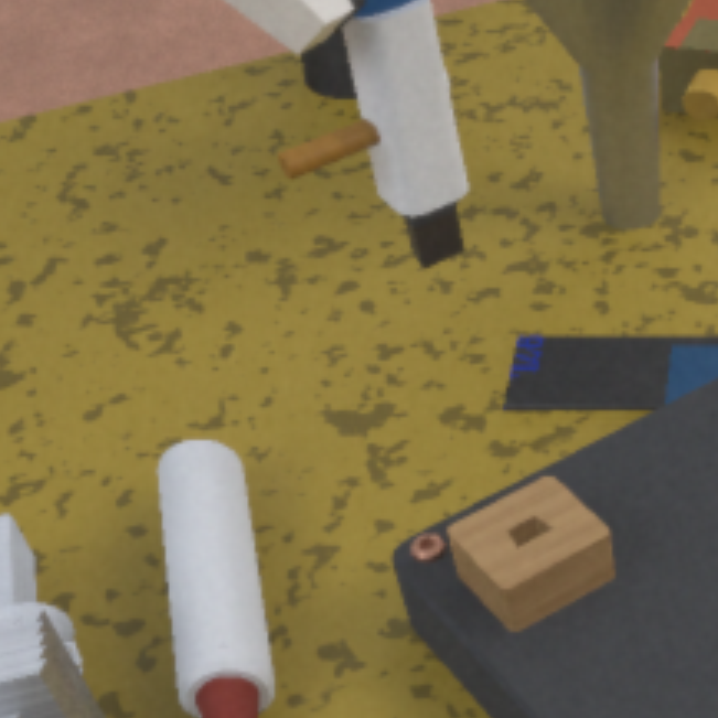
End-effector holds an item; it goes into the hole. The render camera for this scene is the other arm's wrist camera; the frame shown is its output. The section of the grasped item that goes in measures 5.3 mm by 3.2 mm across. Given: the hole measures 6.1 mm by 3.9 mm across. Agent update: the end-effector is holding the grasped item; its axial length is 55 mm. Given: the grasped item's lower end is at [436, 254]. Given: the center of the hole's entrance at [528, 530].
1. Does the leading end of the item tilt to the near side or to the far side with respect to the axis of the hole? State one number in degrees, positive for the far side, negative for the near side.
0
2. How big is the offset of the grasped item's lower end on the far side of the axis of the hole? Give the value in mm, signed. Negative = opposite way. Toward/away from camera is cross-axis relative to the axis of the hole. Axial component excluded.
-11.3
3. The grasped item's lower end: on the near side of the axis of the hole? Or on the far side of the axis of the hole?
Near side
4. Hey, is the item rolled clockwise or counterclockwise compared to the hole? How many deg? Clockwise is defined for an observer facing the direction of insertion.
Hard to tell from this view: probably between 5 degrees clockwise and 25 degrees counterclockwise. A closer look or another angle would help.
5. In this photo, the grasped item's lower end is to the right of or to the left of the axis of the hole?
Left
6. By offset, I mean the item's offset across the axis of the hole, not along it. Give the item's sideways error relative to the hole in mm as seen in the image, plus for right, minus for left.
-4.5 mm
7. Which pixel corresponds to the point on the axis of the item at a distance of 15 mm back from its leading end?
[409, 124]
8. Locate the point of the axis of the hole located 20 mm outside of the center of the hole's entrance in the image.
[507, 419]
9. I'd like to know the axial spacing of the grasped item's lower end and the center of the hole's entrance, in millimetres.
52.7
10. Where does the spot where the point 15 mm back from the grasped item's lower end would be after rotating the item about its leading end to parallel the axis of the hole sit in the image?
[409, 124]
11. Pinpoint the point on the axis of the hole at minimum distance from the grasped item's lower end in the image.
[465, 192]
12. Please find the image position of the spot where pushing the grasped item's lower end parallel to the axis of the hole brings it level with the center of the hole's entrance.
[507, 591]
